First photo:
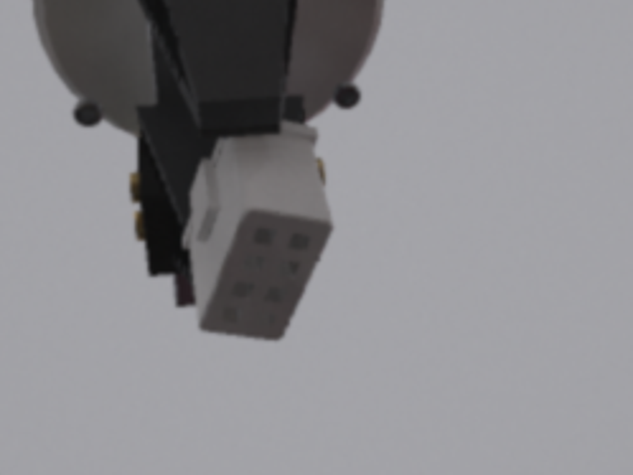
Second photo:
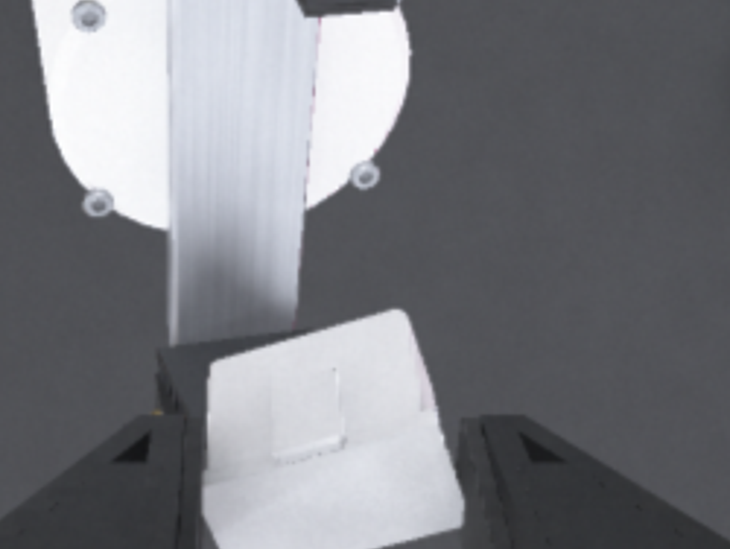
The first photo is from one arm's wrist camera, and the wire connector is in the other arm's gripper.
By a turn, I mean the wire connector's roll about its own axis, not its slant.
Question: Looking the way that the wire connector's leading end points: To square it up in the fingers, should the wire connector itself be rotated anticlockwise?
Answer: no
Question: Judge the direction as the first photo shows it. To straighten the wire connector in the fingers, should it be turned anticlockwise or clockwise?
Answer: anticlockwise
